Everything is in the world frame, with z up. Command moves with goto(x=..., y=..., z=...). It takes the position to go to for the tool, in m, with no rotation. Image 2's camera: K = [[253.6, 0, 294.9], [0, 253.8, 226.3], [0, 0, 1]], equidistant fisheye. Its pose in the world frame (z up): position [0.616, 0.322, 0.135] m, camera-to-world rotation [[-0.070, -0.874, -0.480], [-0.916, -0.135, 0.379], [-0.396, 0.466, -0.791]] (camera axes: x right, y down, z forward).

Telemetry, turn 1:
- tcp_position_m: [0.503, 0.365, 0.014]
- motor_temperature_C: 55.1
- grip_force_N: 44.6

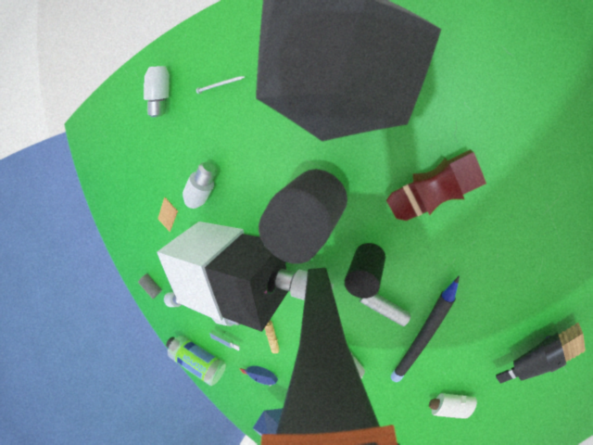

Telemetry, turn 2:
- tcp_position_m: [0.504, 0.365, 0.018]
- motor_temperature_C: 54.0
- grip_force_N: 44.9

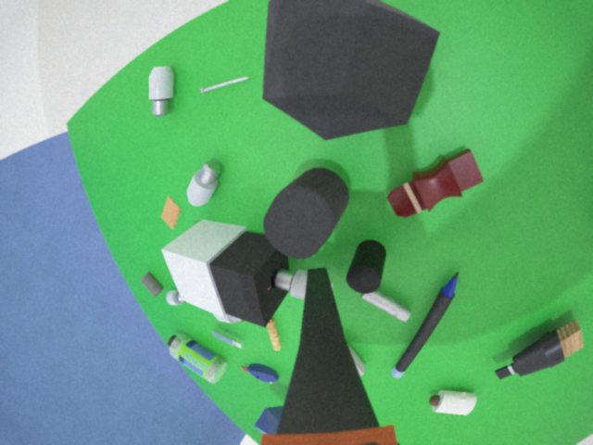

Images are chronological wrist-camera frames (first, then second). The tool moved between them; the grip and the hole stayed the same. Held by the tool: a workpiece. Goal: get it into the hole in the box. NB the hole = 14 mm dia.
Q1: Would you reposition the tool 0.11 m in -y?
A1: goto(x=0.504, y=0.255, z=0.018)
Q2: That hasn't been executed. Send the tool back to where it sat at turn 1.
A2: goto(x=0.503, y=0.365, z=0.014)
